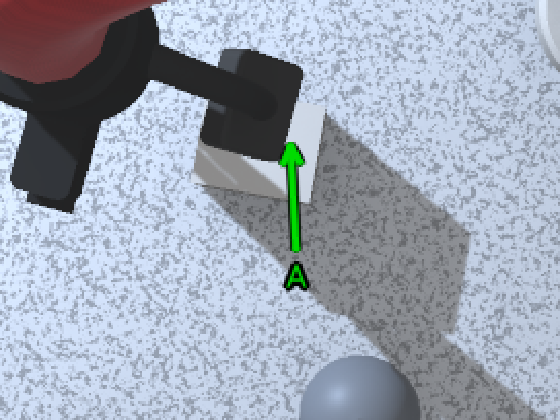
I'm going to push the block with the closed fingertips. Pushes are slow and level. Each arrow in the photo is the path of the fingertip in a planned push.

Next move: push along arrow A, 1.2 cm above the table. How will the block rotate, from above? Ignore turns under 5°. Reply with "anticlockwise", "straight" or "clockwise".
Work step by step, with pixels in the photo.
The push goes from (295, 249) to (290, 146).
In the photo, it goes mostly up.
The center of mass is at (261, 147).
The push's line passes right of the center of mass.
Pushing up, right of the center of mass, turns it counterclockwise.
Answer: anticlockwise
